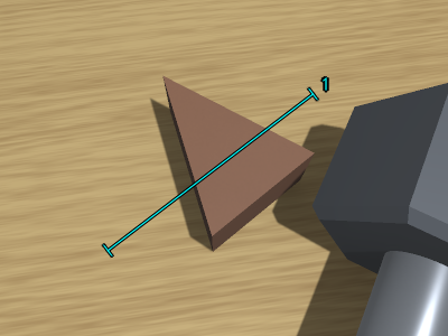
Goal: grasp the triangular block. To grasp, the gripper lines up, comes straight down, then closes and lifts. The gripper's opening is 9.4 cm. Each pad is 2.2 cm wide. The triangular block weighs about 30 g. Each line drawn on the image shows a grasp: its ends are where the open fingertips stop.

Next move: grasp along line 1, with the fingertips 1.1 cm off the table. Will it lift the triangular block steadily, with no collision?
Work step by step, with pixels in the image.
Open fingertips: [107, 250] and [313, 94]
Way in: clear.
The fingers overlap it by 1.8 cm from their tips.
Width at the pads: 3.4 cm
Once gripped, the pads press on it about 20° from head-on.
Weight: about 30 g
Center of mass: [227, 165], 0.2 cm horizontally from the middle of where it's gripped
The pads can hold that.
Answer: Yes
